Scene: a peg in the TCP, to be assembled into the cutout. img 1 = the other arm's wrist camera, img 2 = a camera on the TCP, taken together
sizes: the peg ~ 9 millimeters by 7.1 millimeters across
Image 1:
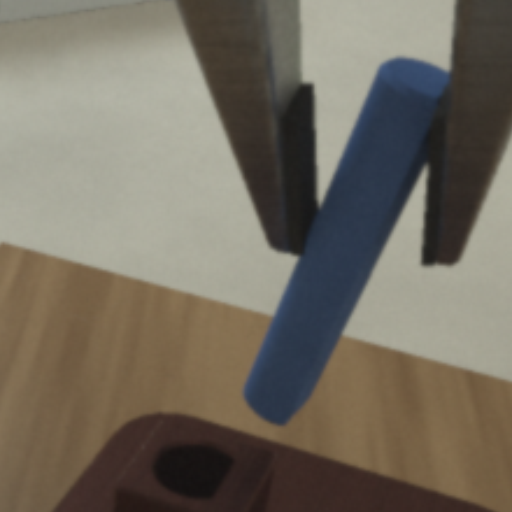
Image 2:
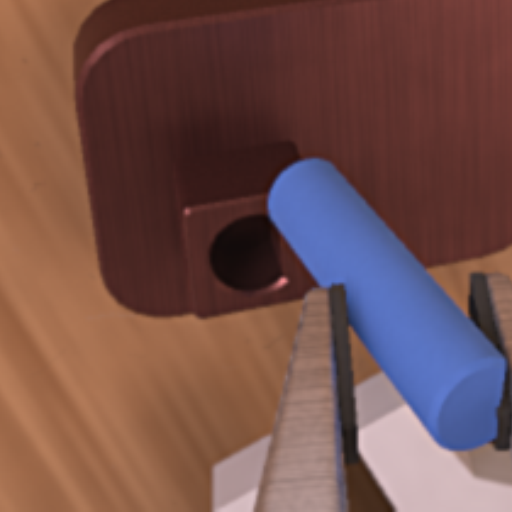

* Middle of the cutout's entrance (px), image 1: (198, 468)
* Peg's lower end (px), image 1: (277, 404)
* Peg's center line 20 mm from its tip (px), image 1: (346, 254)
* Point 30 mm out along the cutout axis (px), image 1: (234, 217)
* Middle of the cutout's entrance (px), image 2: (254, 255)
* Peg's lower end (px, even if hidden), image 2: (304, 193)
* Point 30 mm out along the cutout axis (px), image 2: (307, 441)
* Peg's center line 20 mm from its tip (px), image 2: (385, 293)
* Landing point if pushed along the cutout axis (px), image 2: (296, 171)
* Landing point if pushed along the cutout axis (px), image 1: (270, 436)

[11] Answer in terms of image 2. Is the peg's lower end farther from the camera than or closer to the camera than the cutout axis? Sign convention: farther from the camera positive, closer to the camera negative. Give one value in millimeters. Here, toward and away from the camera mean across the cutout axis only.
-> -8.8

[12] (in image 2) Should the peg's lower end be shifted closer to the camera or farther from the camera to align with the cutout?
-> Farther

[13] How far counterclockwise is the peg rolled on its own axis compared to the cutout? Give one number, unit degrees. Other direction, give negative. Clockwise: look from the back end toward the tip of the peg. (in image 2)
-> -8

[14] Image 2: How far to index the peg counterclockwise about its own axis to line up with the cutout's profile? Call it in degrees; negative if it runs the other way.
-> 8

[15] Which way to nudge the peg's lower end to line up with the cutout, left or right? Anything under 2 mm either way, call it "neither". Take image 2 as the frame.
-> Left

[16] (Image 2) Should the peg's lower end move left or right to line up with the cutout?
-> Left

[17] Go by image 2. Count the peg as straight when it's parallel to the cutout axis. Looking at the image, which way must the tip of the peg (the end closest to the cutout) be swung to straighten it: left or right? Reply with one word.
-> right

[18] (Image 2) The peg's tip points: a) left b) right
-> a
